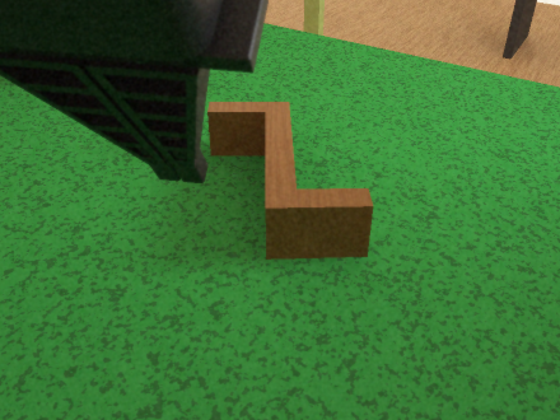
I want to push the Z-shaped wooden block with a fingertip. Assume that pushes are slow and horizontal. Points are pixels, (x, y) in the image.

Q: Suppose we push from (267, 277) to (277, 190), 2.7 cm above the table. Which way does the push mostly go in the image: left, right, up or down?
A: up

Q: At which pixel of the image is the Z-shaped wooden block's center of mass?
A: (279, 169)

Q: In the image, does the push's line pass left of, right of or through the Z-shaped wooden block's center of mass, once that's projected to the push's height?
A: Through it

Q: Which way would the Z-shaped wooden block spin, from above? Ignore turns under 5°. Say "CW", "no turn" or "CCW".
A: no turn
